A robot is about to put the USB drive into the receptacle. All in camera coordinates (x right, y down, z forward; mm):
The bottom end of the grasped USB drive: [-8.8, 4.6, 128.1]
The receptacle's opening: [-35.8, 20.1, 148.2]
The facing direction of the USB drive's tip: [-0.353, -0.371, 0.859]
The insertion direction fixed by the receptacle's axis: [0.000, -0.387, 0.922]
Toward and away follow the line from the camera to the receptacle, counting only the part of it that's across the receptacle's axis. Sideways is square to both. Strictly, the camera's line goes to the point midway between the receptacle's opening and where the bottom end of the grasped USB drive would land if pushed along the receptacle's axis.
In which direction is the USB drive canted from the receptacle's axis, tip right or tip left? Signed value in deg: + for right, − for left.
-20
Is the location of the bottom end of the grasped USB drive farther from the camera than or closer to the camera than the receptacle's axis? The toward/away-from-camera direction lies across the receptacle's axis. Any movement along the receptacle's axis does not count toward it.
closer
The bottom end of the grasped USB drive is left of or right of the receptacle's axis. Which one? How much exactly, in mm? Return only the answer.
right, 18 mm
